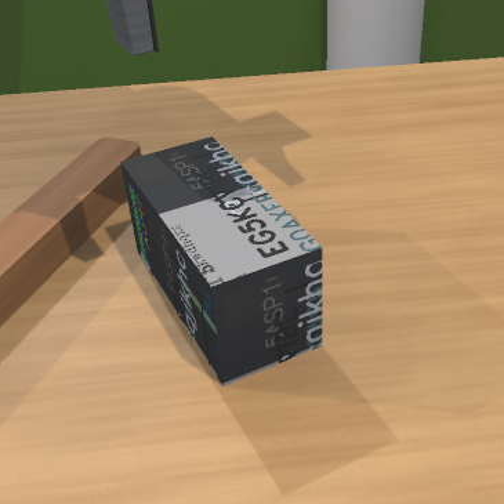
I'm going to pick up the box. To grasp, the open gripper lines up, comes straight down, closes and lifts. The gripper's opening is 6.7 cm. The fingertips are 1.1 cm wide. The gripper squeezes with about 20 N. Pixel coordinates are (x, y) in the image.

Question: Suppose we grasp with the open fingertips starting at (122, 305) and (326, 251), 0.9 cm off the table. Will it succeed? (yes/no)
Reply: yes
